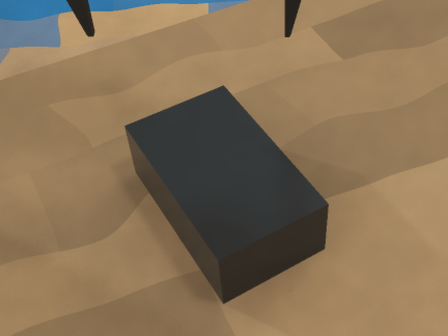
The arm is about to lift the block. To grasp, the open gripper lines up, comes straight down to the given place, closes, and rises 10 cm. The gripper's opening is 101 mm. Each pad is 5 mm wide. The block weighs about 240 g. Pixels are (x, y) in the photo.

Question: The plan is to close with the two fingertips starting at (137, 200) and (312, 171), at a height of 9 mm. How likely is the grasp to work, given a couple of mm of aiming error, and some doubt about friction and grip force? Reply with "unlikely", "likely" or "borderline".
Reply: likely
